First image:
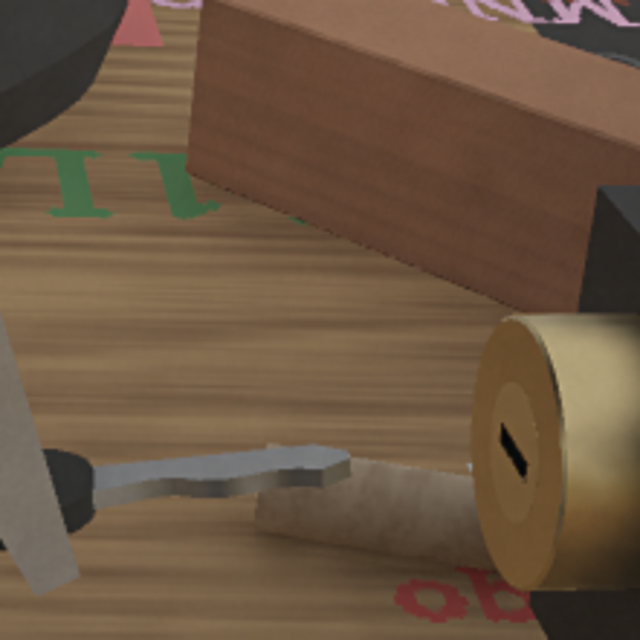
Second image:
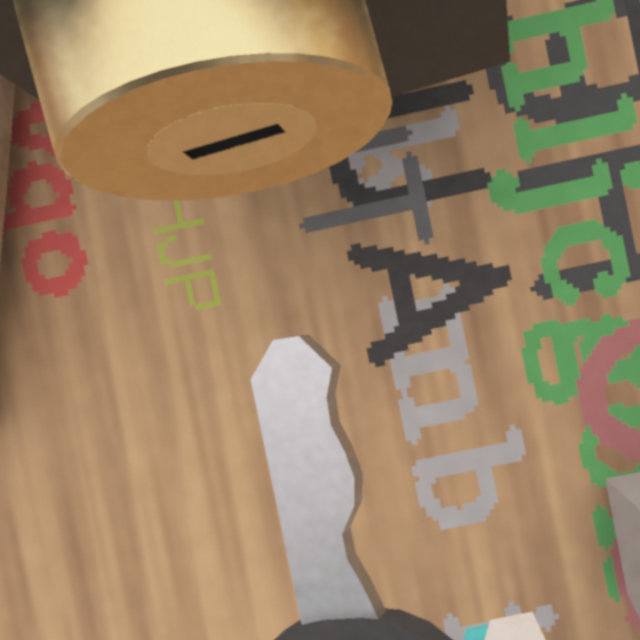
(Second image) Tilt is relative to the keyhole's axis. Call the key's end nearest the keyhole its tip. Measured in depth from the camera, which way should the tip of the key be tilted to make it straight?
Away from the camera
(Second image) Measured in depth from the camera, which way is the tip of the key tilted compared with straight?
Toward the camera
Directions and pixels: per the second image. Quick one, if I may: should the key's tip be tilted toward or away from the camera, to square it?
Away
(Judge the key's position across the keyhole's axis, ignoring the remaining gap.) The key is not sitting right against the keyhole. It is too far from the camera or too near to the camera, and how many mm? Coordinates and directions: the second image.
Too far from the camera, by 0.9 mm.
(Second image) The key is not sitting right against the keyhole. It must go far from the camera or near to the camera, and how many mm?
Near to the camera, by 0.9 mm.
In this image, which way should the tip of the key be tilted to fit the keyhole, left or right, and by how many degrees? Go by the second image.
Left, 4 degrees
